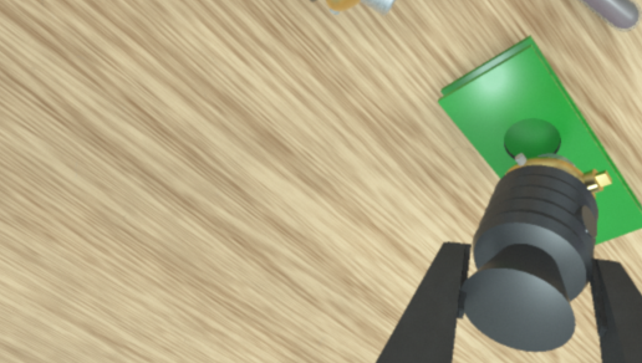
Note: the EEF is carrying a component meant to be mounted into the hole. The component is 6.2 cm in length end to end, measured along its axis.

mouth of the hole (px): (532, 142)
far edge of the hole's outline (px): (534, 164)
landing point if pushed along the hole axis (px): (550, 152)

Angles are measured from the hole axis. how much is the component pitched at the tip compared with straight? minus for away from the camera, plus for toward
-5°

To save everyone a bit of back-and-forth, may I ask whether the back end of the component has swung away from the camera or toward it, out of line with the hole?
Toward
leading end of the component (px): (552, 174)
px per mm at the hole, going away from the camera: 2.2

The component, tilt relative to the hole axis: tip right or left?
right

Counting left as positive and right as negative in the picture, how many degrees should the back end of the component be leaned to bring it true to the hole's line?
-12°

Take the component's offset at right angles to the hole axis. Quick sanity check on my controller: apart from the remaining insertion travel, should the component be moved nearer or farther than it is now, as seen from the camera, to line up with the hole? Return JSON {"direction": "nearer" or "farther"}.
{"direction": "nearer"}

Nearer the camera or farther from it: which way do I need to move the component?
Nearer the camera.
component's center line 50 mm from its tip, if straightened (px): (564, 292)
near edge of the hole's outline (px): (530, 118)
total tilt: 13°
